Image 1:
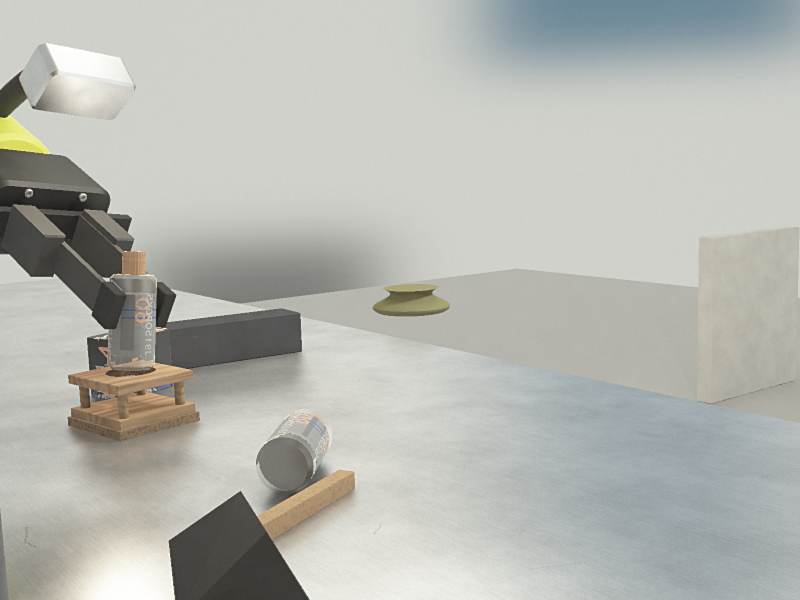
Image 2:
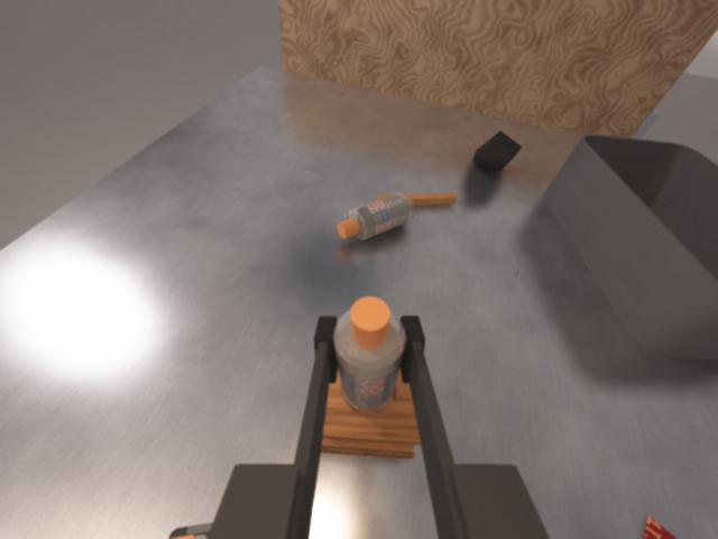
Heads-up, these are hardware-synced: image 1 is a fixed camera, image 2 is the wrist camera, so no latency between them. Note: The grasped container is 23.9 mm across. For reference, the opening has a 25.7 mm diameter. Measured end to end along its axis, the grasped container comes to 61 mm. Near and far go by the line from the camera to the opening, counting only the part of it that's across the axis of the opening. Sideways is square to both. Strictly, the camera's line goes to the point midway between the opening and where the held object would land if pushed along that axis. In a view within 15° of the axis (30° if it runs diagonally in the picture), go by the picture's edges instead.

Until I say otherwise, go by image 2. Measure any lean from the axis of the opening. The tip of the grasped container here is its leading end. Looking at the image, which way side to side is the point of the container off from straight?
Right
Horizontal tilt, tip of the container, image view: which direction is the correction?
Left
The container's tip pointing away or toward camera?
away
